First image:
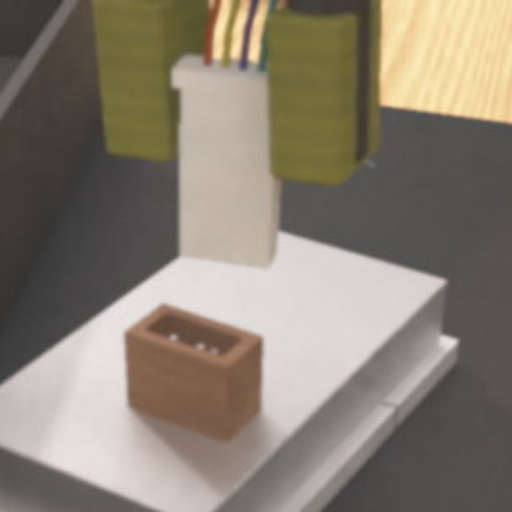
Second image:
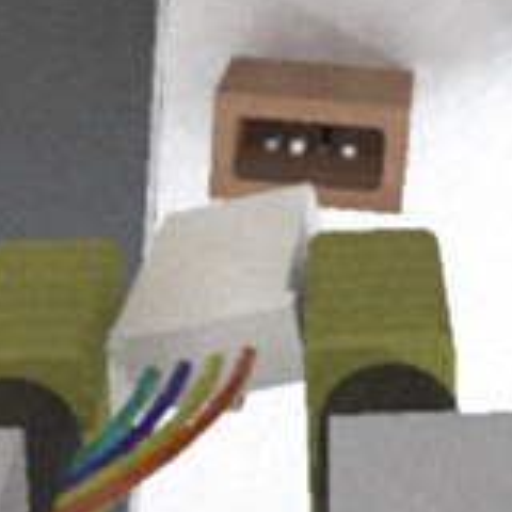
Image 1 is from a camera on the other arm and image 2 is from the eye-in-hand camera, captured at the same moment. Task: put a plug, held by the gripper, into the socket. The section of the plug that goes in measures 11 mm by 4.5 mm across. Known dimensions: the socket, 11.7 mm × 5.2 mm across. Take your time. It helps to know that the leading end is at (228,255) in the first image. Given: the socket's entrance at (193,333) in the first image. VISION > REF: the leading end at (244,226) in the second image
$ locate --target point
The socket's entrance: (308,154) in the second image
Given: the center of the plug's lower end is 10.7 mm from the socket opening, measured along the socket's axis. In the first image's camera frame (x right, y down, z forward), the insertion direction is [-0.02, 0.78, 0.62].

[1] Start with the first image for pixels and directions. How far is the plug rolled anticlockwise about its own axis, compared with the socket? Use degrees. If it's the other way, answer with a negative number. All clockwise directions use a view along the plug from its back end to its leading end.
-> 18
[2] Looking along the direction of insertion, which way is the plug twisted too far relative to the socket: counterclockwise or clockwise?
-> counterclockwise
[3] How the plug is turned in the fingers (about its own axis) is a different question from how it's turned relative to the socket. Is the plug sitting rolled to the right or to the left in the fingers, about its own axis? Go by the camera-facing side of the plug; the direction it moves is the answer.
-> Right
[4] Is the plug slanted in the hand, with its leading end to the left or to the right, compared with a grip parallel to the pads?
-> Left
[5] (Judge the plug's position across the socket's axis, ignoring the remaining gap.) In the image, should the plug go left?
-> Yes
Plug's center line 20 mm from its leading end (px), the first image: (233,88)
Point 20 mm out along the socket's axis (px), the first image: (192,182)
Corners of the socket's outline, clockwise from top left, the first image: (142,329), (166,312), (244,338), (222,356)
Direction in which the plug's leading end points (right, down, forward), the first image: [-0.04, 0.80, 0.60]
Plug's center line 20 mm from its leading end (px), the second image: (205,347)
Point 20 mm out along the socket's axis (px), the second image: (282,244)
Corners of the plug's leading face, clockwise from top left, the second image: (162,212), (311,181), (326,240), (178,270)
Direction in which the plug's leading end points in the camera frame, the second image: [0.05, -0.19, 0.98]
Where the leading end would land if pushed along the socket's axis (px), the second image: (261,179)
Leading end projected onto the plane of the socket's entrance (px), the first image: (227,333)
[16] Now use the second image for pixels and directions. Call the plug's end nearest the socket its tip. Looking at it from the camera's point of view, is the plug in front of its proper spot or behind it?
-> behind
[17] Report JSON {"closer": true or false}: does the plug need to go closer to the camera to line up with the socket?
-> {"closer": true}
